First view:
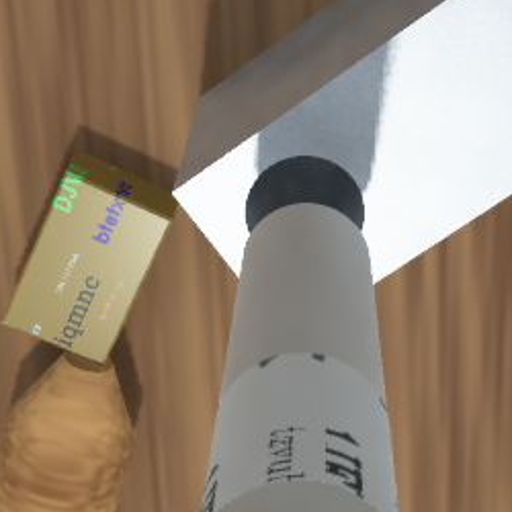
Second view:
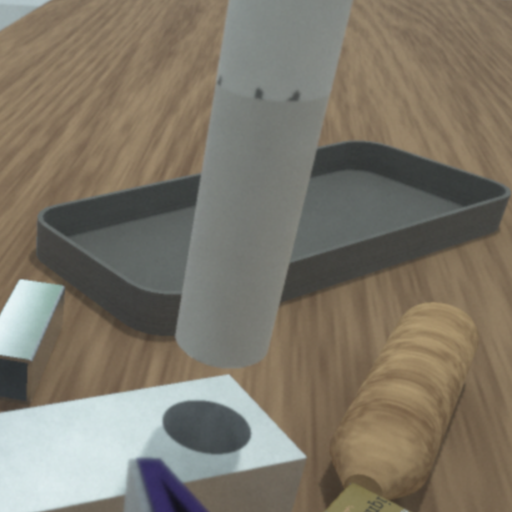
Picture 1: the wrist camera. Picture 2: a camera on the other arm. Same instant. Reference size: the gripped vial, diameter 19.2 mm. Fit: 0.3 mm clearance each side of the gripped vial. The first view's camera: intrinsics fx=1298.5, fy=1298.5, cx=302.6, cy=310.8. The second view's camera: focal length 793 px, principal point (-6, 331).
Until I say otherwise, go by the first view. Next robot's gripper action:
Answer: It's lined up and straight, so push it straight in.
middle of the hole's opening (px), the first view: (304, 213)
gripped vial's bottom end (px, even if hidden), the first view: (306, 262)
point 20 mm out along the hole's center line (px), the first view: (305, 257)
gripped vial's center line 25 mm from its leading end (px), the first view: (304, 326)
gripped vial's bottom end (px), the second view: (220, 344)
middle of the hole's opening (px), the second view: (206, 425)
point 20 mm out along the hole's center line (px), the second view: (220, 352)
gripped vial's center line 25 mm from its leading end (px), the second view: (241, 239)
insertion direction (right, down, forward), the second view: [-0.01, 0.85, 0.52]
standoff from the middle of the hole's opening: 22 mm
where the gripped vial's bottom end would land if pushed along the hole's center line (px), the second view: (205, 425)
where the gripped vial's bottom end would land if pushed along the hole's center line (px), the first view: (306, 214)
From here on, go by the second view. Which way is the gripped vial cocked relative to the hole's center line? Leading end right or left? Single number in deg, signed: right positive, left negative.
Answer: -1
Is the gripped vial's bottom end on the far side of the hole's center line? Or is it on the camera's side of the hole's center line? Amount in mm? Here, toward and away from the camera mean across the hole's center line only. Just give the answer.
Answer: 0 mm
